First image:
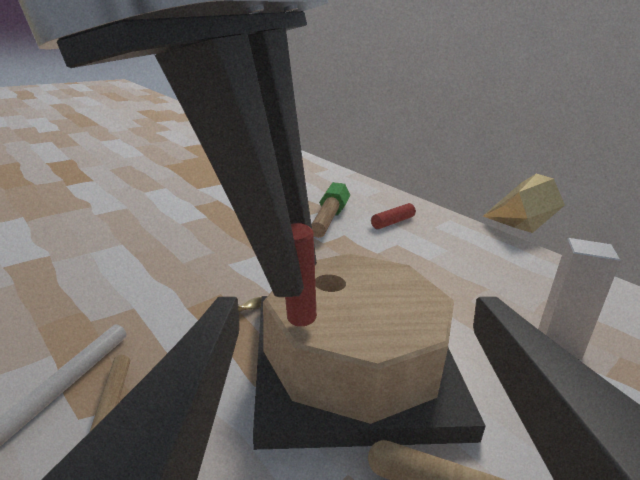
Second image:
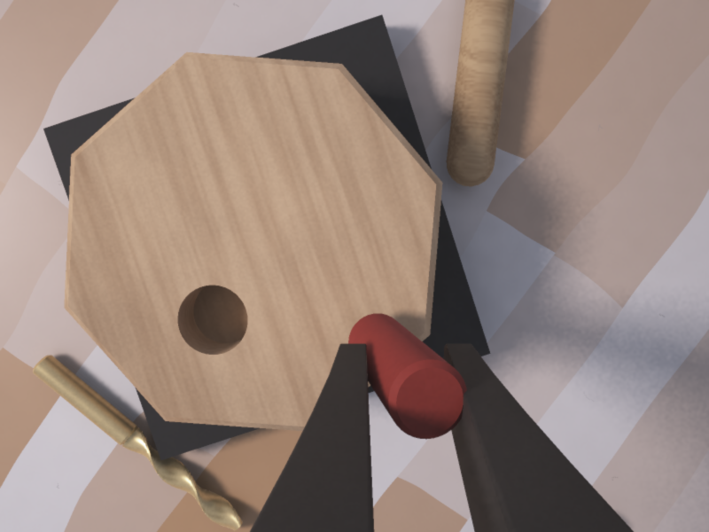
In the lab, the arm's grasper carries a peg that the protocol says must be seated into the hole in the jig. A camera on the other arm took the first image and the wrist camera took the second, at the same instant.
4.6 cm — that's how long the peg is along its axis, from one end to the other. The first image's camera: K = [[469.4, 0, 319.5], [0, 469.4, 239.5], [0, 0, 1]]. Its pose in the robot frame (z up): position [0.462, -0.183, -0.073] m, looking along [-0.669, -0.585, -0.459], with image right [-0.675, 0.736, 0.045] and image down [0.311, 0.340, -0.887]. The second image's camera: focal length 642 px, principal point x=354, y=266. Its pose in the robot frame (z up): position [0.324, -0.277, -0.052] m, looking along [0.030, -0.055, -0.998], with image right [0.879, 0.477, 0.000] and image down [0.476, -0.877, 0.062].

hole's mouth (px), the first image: x=329, y=282
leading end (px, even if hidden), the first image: x=301, y=317
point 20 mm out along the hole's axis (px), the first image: x=332, y=248
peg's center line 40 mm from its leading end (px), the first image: x=296, y=243
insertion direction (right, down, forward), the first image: [-0.05, 0.89, 0.46]
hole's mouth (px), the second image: x=212, y=320
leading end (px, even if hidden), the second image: x=375, y=340
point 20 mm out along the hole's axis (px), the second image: x=191, y=334
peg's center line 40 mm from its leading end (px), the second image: x=420, y=391
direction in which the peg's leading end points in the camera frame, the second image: [-0.15, -0.10, 0.98]
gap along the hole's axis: 4.7 mm
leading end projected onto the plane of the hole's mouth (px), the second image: x=375, y=337
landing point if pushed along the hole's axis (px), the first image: x=301, y=325
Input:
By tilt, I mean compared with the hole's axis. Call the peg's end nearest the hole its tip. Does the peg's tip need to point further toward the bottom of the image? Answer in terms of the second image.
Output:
Yes
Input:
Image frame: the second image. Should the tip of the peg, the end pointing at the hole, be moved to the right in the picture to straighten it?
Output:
Yes
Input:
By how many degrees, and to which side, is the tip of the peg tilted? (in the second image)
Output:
9° to the left
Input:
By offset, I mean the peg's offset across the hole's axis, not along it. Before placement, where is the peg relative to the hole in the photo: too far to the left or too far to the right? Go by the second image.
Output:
It's too far to the right.
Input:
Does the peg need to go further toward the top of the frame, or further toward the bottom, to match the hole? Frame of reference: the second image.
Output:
Further toward the top
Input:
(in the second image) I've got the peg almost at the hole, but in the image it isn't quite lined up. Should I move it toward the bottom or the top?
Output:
top
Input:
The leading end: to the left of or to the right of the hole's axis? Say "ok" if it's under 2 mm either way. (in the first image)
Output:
left
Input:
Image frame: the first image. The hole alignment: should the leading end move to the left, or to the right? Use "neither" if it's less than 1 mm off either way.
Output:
right
